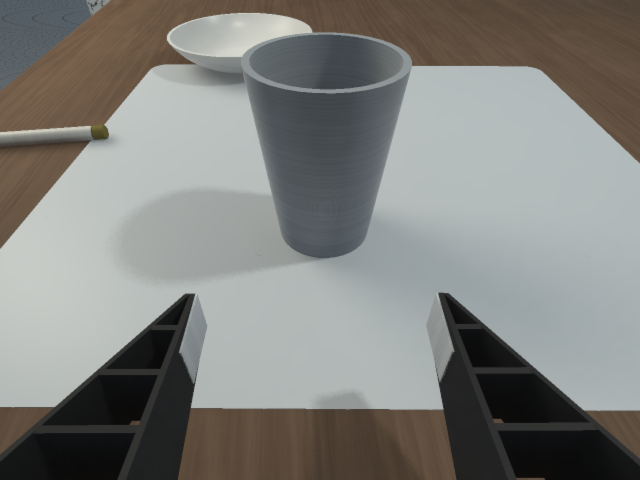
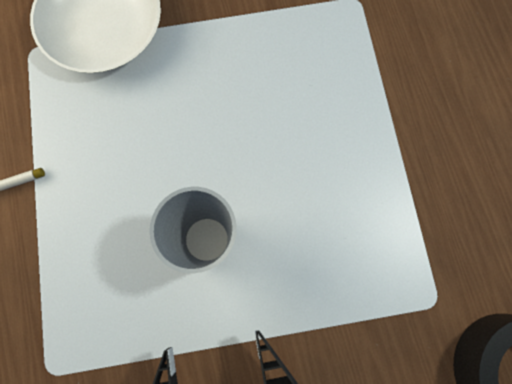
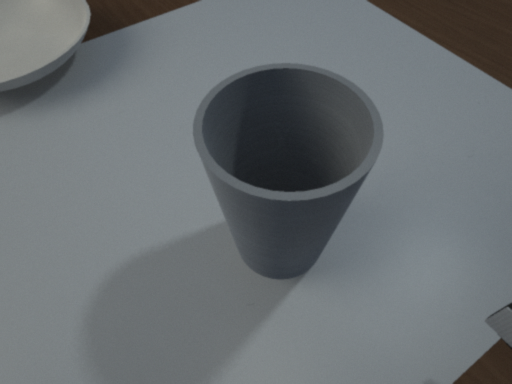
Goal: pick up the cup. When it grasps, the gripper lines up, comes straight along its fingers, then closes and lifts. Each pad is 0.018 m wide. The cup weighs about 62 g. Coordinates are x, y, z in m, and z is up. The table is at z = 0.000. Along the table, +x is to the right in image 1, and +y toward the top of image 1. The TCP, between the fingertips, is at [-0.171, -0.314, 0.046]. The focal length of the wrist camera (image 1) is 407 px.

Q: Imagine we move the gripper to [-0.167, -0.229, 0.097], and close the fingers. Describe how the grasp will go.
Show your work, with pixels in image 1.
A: Open fingertips: [231, 64] and [421, 65]
Their height above the table: 0.097 m
Way in: clear.
The fingers overlap it by 0.025 m from their tips.
Width at the pads: 0.067 m
Once gripped, the pads press on it about 20° from head-on.
Weight: about 62 g
Center of mass: [324, 159]
The pads can hold that.
Answer: It's held firmly, and lifts cleanly.

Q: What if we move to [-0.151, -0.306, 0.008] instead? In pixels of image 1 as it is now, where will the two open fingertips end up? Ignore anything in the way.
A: [271, 352] and [457, 351]
